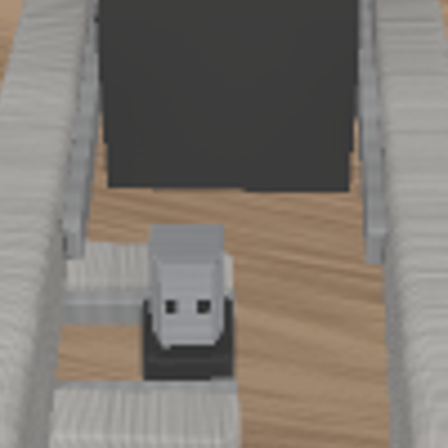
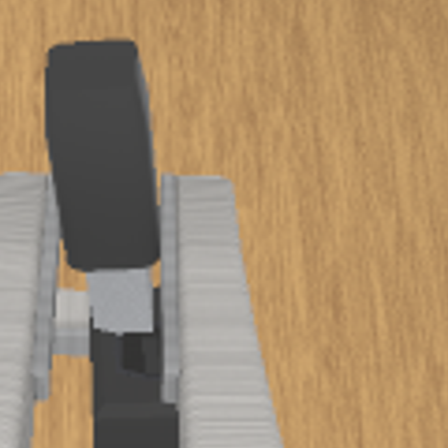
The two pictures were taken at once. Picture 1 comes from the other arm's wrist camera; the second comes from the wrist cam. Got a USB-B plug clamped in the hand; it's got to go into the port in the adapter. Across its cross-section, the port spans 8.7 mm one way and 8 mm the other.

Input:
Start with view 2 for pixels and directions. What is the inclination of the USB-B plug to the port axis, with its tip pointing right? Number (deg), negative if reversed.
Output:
5.4
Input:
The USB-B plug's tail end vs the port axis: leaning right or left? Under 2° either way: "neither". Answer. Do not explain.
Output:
left
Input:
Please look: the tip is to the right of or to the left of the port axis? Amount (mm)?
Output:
left, 4 mm
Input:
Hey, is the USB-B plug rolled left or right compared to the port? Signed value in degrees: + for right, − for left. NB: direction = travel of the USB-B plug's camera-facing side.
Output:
-3.4
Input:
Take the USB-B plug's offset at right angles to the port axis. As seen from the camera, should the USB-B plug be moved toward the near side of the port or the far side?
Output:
far
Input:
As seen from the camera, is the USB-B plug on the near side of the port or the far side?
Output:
near
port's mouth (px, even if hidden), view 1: (215, 145)
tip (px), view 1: (186, 244)
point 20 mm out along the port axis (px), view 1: (217, 274)
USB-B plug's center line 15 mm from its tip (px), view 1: (188, 343)
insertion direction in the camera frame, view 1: [0.00, -0.85, -0.53]
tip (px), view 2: (123, 311)
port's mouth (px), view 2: (151, 350)
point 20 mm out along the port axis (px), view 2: (153, 241)
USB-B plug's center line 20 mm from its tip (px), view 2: (107, 191)
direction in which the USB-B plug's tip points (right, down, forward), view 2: [0.07, 0.81, 0.58]
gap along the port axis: 11 mm
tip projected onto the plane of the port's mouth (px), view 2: (123, 368)
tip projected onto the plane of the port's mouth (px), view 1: (183, 170)
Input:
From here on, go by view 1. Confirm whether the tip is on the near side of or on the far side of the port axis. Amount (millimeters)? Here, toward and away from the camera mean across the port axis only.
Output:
near side, 4 mm
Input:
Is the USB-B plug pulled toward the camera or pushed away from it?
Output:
pulled
